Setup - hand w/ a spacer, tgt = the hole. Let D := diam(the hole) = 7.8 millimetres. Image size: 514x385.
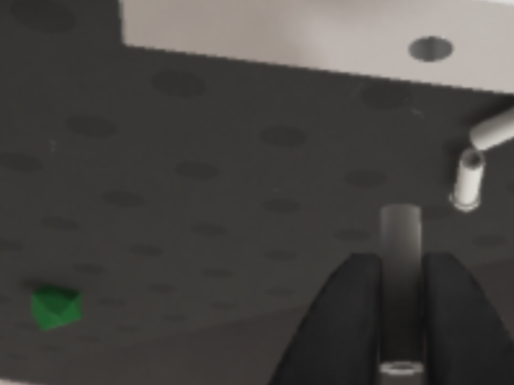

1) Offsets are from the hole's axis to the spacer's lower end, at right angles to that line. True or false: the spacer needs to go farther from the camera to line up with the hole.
False

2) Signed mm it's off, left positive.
5.4 mm

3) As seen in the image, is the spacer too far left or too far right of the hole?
Too far left
